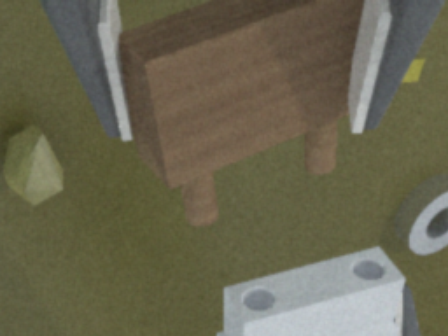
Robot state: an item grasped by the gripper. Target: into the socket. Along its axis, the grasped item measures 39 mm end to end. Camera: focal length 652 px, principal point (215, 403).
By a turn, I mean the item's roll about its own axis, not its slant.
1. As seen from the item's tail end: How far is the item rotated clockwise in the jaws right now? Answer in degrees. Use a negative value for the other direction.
-28
